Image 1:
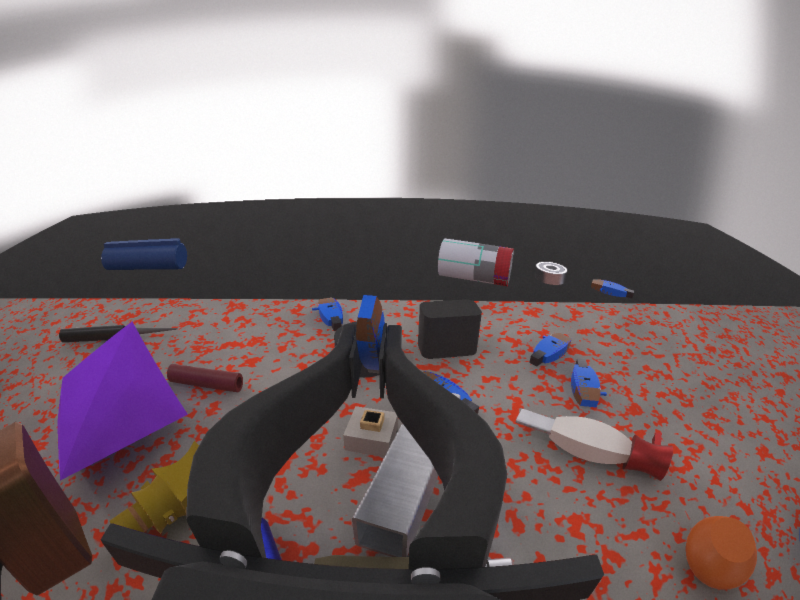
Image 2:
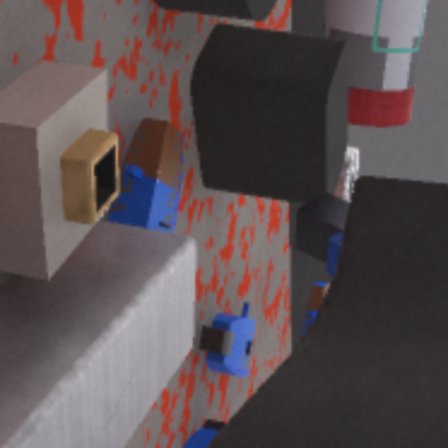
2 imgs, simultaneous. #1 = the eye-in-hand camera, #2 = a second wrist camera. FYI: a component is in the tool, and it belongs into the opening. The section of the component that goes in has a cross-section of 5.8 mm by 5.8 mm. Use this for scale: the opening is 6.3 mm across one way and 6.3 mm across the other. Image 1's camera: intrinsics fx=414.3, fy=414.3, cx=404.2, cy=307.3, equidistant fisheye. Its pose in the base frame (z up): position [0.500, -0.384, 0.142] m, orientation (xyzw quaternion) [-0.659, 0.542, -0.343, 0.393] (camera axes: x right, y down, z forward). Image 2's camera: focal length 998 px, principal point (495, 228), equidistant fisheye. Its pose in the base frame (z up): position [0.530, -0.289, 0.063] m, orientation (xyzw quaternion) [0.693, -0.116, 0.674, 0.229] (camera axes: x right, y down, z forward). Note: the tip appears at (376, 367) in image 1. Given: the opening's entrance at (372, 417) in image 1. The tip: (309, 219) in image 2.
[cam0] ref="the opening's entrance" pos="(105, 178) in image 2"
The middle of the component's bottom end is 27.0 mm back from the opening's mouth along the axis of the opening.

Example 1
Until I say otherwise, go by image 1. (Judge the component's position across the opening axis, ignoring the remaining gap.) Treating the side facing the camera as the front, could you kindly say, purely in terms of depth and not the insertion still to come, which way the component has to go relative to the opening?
Toward the front

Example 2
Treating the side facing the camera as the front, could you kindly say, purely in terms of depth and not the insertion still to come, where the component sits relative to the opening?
Behind it

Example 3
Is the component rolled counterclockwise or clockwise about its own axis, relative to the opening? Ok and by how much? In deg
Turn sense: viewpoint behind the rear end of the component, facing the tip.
Counterclockwise, 2°

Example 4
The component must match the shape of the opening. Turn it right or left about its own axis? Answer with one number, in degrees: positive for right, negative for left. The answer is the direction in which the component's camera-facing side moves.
-2

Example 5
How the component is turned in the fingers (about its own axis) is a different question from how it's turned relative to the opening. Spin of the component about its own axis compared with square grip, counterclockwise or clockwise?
Clockwise

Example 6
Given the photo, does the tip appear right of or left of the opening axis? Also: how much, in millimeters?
Right, 2.2 mm

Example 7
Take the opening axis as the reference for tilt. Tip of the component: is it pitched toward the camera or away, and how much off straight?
Away, 24°

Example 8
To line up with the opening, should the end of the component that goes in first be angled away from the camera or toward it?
toward
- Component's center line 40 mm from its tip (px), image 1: (367, 307)
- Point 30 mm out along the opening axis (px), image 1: (370, 363)
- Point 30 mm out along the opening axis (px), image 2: (330, 215)
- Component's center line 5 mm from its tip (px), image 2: (341, 234)
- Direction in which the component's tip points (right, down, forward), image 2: [-0.87, -0.37, 0.34]
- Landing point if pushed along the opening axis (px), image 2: (110, 186)
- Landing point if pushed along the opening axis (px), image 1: (377, 415)
